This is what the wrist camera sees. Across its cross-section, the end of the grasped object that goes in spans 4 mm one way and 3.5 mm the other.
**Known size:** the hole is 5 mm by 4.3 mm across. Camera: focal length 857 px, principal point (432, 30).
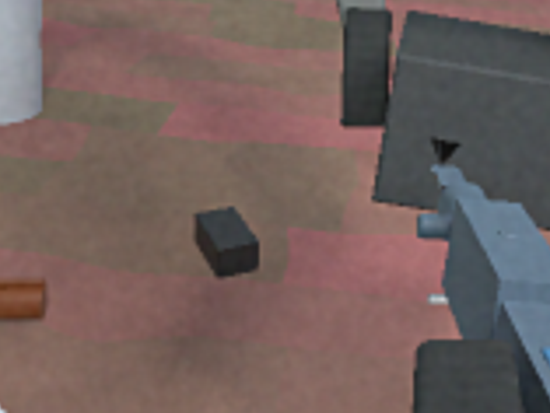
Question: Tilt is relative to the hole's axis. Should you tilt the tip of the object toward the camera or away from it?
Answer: away
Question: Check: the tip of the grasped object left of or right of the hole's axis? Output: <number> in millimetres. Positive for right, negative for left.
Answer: -0.2
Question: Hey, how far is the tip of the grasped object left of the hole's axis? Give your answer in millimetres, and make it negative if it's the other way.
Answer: 0.2
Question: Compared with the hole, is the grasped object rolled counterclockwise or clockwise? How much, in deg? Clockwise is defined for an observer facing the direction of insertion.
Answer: Hard to tell from this view: somewhere between 5 deg clockwise and 29 deg counterclockwise. A closer look or another angle would help.
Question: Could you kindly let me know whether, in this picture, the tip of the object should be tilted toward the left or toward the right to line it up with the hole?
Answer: The tip should be tilted toward the right.
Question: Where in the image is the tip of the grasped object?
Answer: (443, 173)
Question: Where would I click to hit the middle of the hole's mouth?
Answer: (444, 149)
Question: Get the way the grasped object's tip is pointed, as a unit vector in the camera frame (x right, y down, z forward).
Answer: [-0.17, -0.19, 0.97]
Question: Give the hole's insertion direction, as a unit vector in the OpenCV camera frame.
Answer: [0.01, -0.16, 0.99]
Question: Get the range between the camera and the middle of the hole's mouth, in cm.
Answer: 13.6 cm
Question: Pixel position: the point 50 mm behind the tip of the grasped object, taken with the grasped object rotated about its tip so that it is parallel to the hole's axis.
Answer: (445, 352)
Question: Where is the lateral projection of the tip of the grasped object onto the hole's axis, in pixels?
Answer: (444, 165)
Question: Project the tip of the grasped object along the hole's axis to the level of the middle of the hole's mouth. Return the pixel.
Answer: (443, 156)
